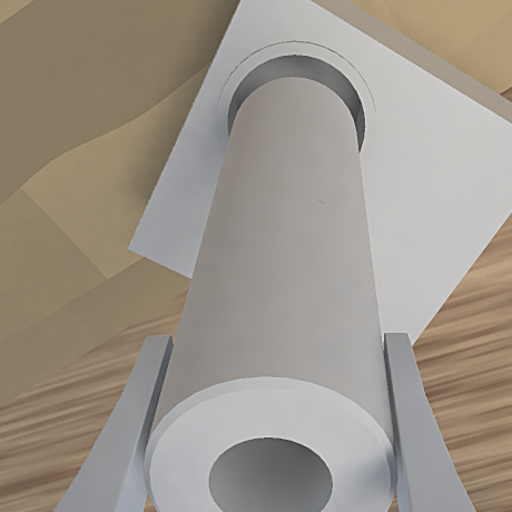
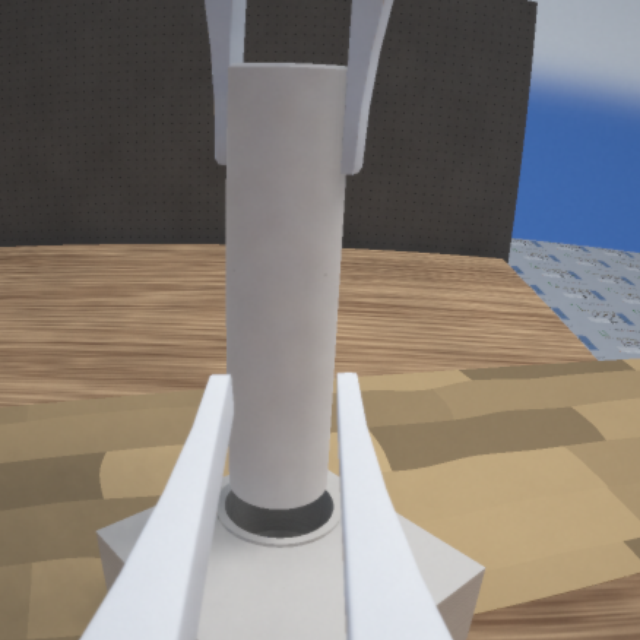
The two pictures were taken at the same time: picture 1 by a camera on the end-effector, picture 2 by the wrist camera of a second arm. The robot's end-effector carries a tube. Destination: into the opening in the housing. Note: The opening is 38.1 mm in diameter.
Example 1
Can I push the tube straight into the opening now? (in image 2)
Yes. It's lined up and straight, so guide it straight in.
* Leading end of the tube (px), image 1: (294, 142)
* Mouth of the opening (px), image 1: (296, 127)
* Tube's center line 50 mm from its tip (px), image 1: (288, 220)
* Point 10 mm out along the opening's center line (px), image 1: (295, 139)
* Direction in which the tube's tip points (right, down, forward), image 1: [-0.01, -0.59, 0.81]
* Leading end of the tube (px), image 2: (278, 480)
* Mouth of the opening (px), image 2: (279, 503)
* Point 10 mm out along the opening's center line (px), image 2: (279, 480)
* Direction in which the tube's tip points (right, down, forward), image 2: [-0.05, 0.87, 0.49]
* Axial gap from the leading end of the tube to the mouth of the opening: 10 mm
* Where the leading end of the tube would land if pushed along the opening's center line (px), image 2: (277, 504)
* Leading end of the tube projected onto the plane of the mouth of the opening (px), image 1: (295, 129)
